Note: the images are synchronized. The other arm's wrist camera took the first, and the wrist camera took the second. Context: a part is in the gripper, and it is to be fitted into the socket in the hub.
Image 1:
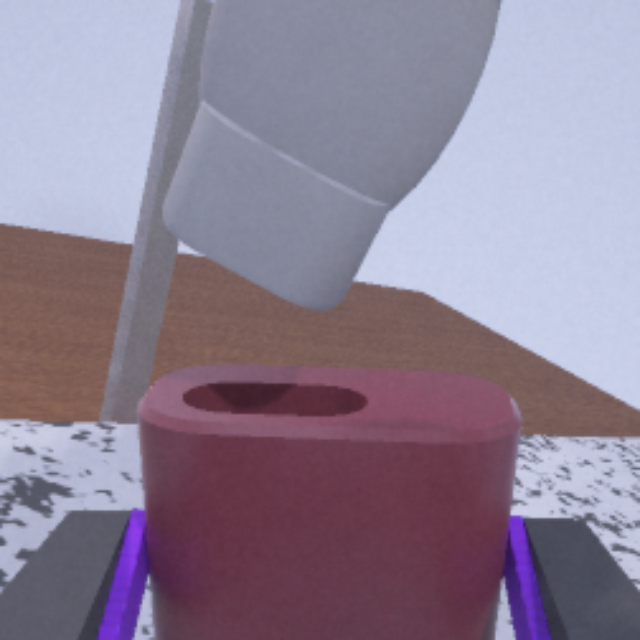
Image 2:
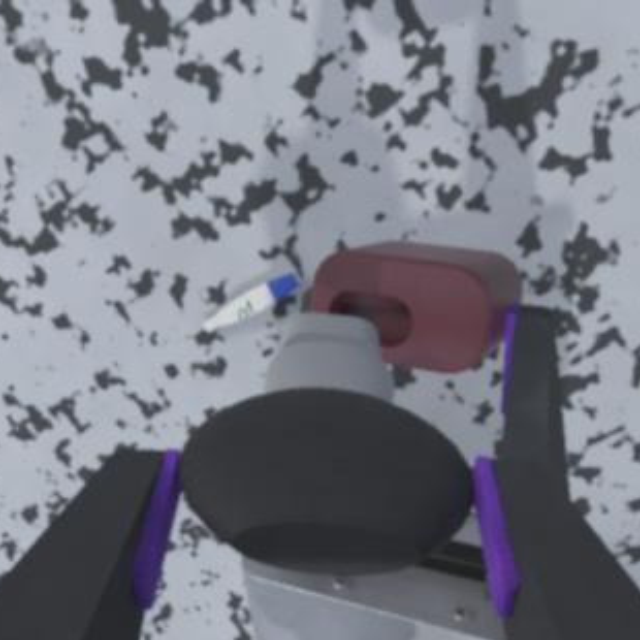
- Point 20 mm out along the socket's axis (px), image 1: x=274, y=192
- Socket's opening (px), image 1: x=275, y=398
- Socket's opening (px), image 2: x=369, y=319
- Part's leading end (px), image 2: x=331, y=338
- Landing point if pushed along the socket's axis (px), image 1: x=253, y=402
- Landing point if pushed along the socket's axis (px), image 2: x=359, y=326
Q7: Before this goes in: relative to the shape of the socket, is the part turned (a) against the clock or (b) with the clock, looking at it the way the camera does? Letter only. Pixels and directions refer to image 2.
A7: b
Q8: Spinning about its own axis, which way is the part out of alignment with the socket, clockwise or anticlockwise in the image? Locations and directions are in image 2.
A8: It's out clockwise.
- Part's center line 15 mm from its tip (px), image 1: x=319, y=106
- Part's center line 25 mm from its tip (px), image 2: x=330, y=393
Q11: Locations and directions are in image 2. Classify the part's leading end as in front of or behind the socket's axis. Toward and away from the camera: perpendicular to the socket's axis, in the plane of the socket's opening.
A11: Behind
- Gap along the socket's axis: 1.41 cm
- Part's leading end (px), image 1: x=251, y=260
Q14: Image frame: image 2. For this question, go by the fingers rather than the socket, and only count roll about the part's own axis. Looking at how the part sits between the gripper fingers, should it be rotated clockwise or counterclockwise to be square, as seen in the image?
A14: Counterclockwise
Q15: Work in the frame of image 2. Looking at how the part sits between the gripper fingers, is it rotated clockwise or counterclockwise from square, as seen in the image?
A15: Clockwise
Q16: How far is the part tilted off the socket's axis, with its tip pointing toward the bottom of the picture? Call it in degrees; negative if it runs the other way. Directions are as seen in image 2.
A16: -19
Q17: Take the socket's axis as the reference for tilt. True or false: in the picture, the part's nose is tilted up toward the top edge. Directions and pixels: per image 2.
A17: True
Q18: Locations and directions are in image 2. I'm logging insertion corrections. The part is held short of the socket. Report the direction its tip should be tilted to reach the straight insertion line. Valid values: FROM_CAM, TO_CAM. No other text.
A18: TO_CAM
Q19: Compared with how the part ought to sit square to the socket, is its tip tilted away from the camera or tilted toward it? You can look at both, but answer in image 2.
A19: Away from the camera
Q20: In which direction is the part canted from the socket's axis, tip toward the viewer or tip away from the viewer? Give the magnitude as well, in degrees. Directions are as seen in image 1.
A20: 12° away
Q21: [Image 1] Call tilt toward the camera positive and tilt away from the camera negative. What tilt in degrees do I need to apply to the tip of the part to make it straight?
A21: +12°
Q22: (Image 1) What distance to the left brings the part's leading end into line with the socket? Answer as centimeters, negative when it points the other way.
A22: -0.22
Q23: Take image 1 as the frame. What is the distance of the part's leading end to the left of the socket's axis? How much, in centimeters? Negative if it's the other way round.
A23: 0.22
